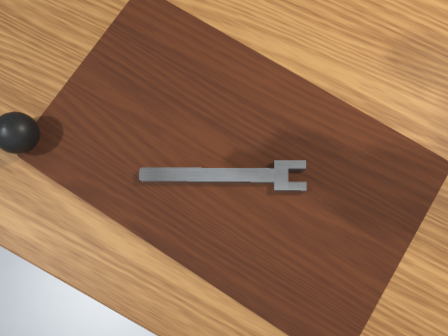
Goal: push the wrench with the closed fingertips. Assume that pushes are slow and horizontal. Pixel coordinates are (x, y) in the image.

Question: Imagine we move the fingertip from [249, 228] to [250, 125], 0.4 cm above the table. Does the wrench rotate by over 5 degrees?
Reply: Yes.
